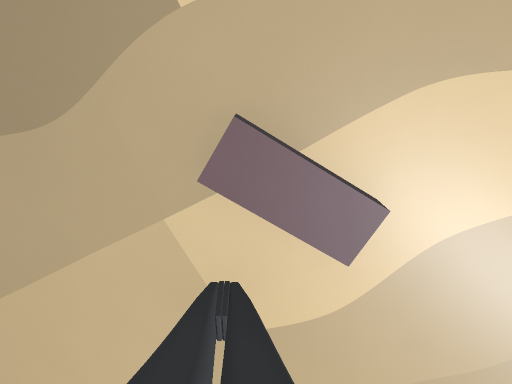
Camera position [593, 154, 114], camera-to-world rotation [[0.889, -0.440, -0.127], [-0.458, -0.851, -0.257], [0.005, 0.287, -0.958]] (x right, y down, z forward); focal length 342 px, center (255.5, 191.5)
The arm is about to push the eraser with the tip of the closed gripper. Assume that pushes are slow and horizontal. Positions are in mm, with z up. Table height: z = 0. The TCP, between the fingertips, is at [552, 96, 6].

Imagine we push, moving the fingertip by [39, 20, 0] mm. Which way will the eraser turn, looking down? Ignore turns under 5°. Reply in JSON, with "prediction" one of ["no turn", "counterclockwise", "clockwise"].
{"prediction": "counterclockwise"}
